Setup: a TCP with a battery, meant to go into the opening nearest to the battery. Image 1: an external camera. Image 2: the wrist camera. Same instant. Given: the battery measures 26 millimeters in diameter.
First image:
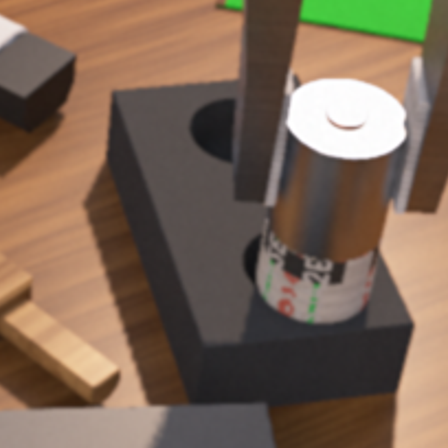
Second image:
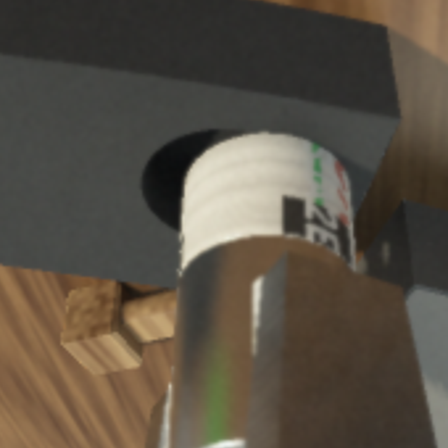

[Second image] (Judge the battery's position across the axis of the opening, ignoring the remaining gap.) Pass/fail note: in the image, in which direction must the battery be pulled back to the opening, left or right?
Left
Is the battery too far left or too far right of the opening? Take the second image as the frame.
right
